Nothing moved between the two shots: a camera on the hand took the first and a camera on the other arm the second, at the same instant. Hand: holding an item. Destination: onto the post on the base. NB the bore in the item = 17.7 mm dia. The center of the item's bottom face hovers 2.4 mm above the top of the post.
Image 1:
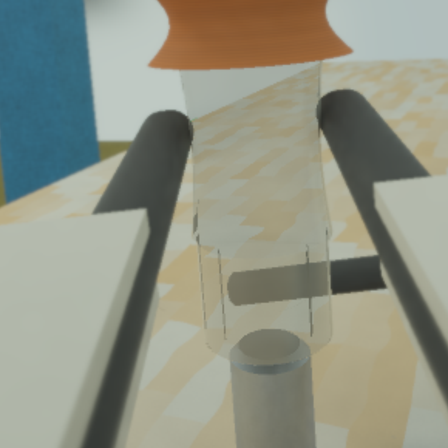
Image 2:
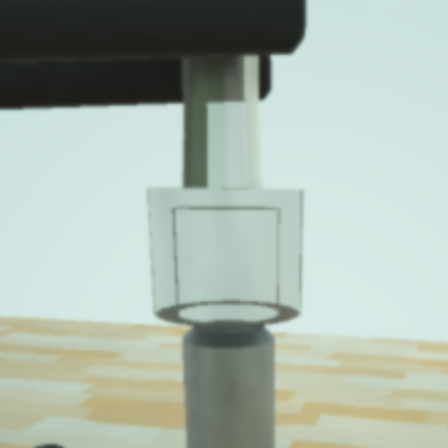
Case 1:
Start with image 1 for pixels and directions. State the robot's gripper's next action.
It's lined up and straight, so guide it straight on.

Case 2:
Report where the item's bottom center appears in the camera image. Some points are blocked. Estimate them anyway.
(268, 332)

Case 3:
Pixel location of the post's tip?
(269, 343)

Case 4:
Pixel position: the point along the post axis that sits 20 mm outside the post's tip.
(262, 248)

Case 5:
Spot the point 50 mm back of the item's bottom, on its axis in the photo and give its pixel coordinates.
(251, 85)

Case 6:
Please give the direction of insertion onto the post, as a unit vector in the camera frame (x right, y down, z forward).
[0.07, 0.99, 0.14]

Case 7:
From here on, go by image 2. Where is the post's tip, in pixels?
(228, 326)

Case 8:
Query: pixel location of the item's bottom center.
(228, 312)

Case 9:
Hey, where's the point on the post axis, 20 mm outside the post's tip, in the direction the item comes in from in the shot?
(226, 207)

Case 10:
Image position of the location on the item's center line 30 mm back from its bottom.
(224, 126)

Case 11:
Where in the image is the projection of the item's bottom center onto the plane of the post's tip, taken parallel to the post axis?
(228, 326)

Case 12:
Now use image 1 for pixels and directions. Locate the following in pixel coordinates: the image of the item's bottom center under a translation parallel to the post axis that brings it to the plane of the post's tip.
(269, 343)
